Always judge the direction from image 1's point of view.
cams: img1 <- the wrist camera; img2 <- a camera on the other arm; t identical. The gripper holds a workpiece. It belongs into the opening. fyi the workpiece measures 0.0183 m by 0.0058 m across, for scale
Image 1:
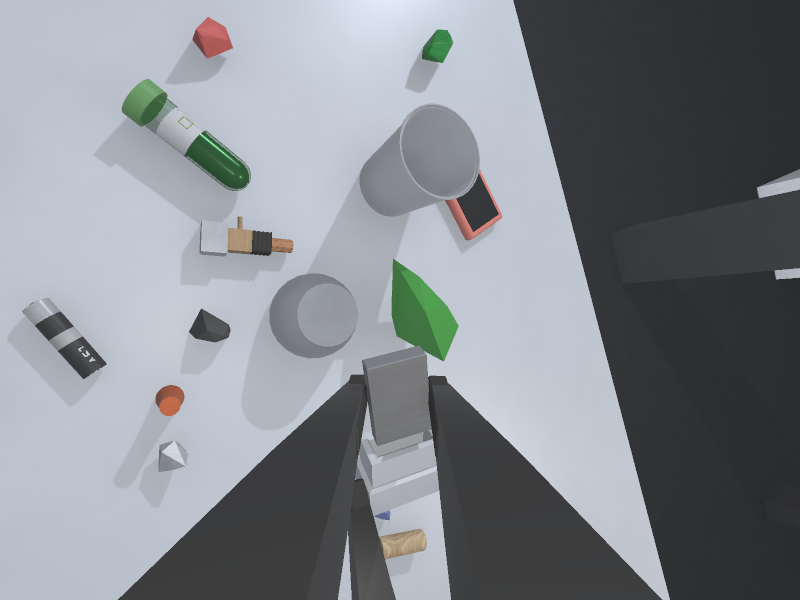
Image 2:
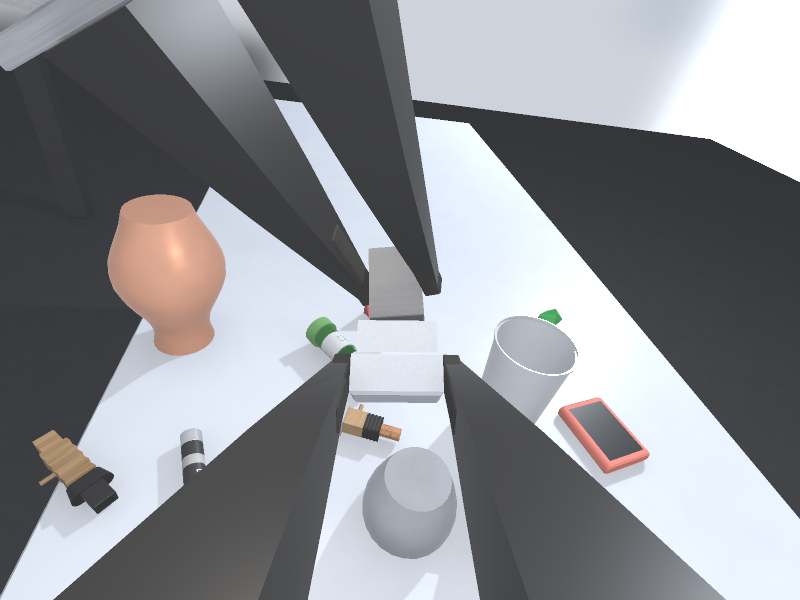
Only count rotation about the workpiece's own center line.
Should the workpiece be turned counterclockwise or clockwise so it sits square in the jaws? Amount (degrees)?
20° clockwise
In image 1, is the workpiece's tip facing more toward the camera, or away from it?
away
